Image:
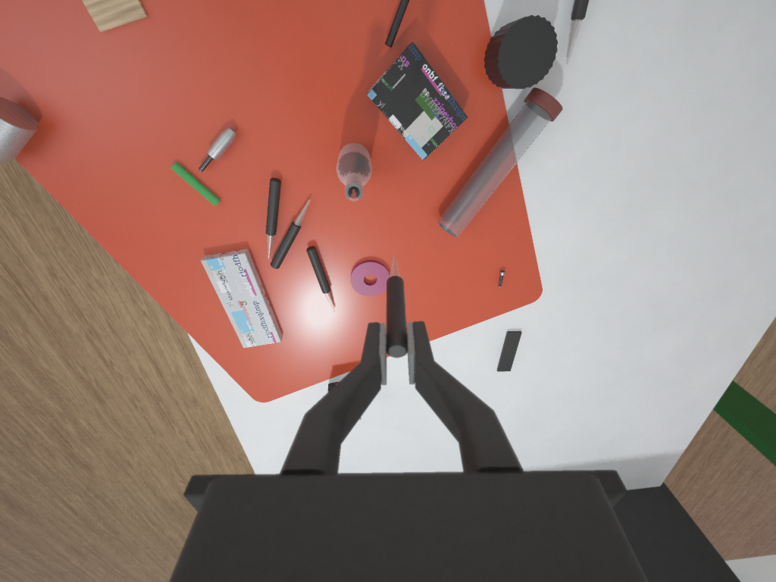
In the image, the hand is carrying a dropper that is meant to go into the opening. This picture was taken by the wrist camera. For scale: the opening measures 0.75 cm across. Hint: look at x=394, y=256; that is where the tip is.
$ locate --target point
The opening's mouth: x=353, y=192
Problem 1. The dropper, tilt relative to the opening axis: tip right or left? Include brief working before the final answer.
Tip at x=394, y=256
50 mm back along its center line: x=395, y=307
If it were straight, that would be at x=404, y=300
The difference has a component of 9.2 px left
At about 2.01 px/mm, that's 9.2 / 2.01 = 4.6 mm
Its tail end leans asin(4.6 / 50) = 5° that way, so its tip points right
So: right

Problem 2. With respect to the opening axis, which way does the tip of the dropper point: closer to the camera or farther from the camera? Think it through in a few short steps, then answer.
Tip at x=394, y=256
50 mm back along its center line: x=395, y=307
If it were straight, that would be at x=404, y=300
The difference has a component of 6.0 px farther from the camera
At about 1.66 px/mm, that's 6.0 / 1.66 = 3.6 mm
Its tail end leans asin(3.6 / 50) = 4° that way, so its tip points closer to the camera
So: closer

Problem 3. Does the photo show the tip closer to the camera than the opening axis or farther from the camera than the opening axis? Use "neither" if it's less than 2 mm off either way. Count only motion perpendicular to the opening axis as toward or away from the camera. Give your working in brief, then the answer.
Tip at x=394, y=256, opening at x=353, y=192
Gap along the axis ≈ 21.5 mm
Pushed straight in, it lands at x=391, y=242
Its miss has a component of 54.7 px farther from the camera
Scale that way ≈ 1.49 px/mm
Offset = 54.7 / 1.49 = 36.7 mm
So: farther

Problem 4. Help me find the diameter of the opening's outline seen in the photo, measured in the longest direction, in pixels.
12 px

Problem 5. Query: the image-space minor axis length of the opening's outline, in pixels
12 px

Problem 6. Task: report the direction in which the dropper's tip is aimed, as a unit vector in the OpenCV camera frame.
[0.01, -0.59, 0.81]

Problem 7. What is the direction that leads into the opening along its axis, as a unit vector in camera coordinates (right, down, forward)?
[-0.08, -0.52, 0.85]
